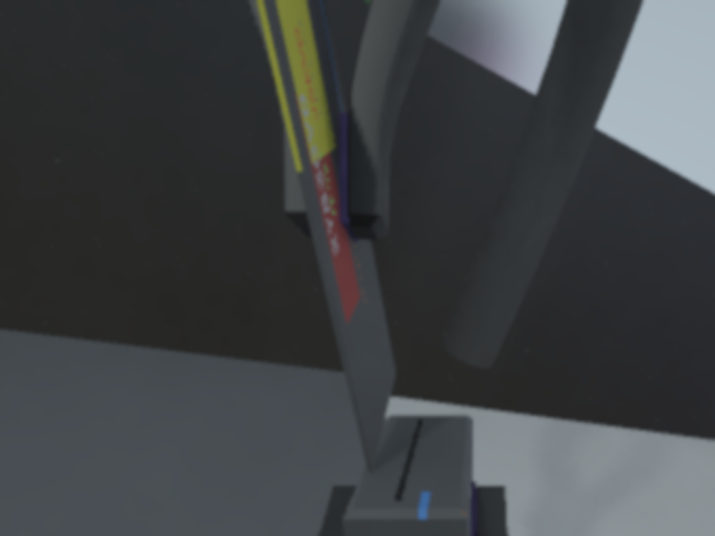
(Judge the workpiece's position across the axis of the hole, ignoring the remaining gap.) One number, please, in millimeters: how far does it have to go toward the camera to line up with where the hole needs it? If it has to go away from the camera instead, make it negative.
+15.2 mm
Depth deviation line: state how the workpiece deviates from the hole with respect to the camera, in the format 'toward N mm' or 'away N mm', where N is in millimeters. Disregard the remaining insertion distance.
away 15.2 mm
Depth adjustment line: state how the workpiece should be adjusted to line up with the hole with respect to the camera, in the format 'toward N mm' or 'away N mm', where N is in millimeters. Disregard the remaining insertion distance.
toward 15.2 mm
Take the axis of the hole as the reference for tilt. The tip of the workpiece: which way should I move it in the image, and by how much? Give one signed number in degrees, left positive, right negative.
7°
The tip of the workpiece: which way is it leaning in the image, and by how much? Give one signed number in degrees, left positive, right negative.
-7°
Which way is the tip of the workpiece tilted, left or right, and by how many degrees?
Right, 7 degrees
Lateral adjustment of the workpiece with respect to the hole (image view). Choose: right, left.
Right
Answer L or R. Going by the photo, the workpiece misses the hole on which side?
L
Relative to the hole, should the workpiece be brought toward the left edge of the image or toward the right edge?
It should be brought toward the right edge.
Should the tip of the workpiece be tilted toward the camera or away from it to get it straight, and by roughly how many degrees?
Toward the camera, 8°
